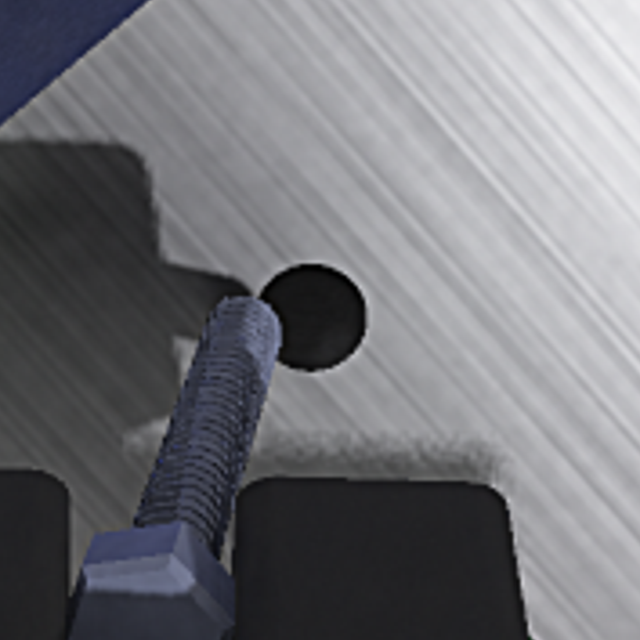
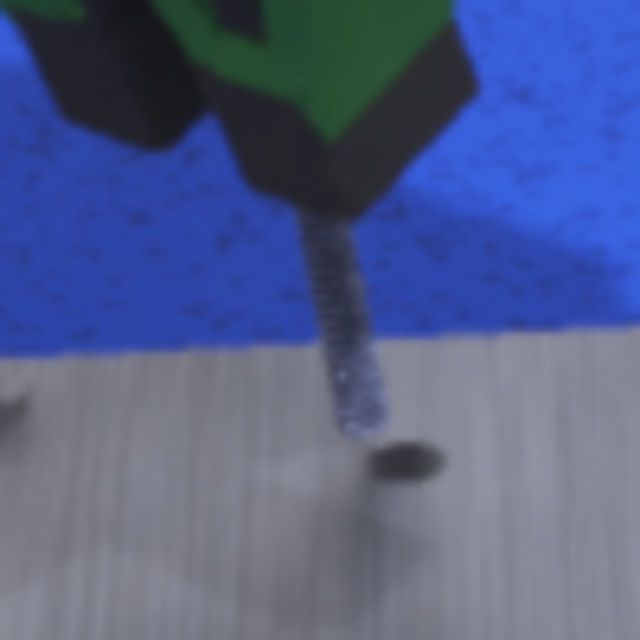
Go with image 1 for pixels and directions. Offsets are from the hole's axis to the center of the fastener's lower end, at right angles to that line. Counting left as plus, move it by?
-2.6 mm

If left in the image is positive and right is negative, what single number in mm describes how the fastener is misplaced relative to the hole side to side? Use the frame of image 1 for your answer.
+2.6 mm

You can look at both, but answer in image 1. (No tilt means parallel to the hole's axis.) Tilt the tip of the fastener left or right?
Left

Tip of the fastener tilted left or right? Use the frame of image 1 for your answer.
Right

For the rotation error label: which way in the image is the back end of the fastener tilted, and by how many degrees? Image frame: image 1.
Left, 9°
